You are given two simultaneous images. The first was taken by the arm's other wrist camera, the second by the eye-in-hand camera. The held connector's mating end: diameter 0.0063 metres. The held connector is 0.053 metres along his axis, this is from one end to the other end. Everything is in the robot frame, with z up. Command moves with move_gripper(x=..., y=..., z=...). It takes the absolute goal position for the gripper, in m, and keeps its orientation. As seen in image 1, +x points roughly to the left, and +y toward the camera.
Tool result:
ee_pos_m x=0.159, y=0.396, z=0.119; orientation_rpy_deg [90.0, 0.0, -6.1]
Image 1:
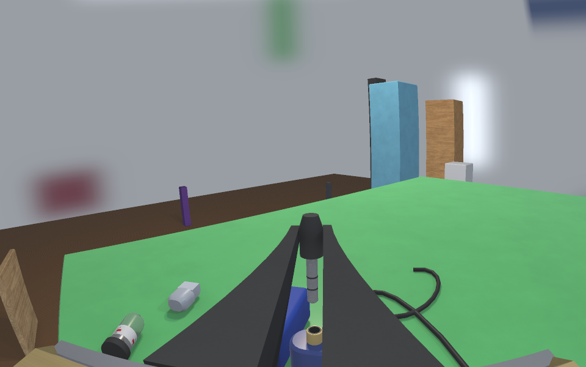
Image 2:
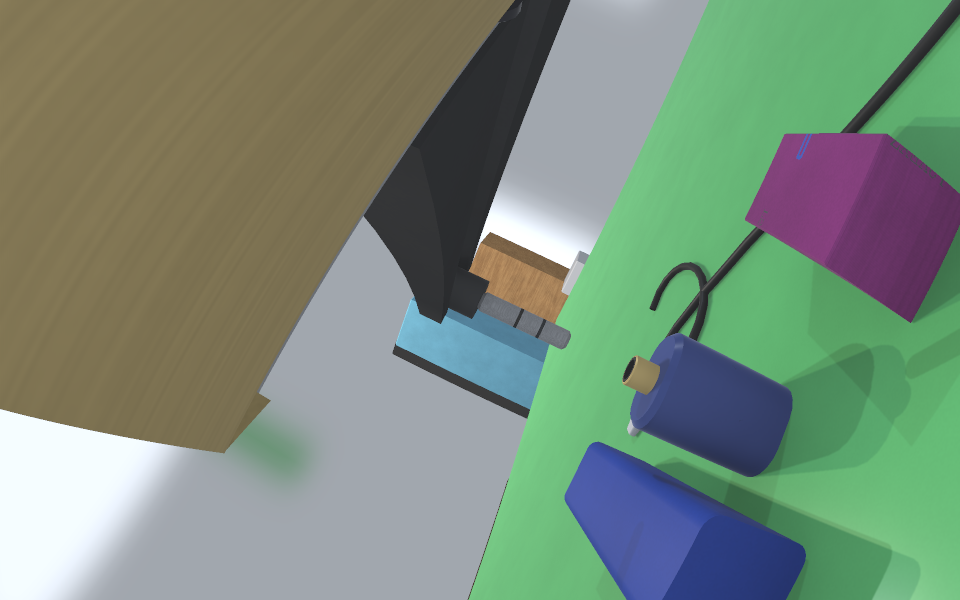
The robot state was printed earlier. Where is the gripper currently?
x=0.159, y=0.396, z=0.119
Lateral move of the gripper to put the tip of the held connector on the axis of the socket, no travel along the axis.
move_gripper(x=0.158, y=0.395, z=0.119)
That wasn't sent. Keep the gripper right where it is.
move_gripper(x=0.159, y=0.396, z=0.119)
